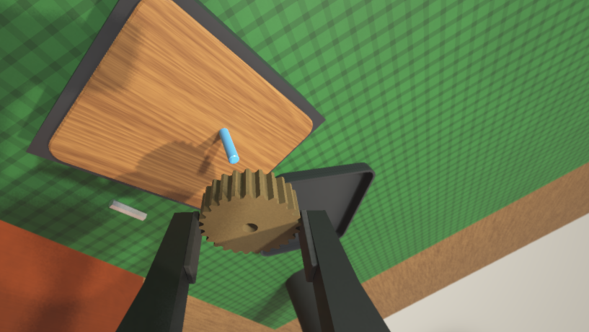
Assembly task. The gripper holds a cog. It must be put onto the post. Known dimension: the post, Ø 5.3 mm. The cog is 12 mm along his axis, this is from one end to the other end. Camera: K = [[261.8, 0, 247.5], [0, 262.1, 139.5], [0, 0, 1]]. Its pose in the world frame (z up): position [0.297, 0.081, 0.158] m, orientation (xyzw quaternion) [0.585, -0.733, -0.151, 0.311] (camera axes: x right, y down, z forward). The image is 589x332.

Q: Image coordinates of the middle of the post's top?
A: (234, 160)
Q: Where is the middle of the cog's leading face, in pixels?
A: (249, 201)
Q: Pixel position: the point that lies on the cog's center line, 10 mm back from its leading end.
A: (249, 222)
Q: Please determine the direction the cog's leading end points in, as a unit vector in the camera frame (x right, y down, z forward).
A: [-0.01, -0.62, 0.78]
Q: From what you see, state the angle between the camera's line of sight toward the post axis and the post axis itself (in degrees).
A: 43.4
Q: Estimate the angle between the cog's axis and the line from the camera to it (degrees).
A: 52.0
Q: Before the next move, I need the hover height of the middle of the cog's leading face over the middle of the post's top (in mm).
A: 23.5
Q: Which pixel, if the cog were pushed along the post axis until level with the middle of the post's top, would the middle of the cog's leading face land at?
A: (235, 164)
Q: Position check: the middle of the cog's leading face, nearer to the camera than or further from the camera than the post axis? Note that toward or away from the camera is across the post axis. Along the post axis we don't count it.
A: further
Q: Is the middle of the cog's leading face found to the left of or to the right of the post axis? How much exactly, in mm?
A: 0.0 mm
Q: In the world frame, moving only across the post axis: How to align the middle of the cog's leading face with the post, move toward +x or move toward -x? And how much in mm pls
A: 3.4 mm +x
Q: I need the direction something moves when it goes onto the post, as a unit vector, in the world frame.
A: [0.00, 0.00, -1.00]
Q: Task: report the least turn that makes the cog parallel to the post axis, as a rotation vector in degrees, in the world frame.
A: [16, -1, 0]
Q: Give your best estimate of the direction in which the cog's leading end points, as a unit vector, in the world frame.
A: [-0.02, -0.27, -0.96]
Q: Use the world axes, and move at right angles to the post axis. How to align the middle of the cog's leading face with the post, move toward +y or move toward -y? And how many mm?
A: 0.4 mm +y
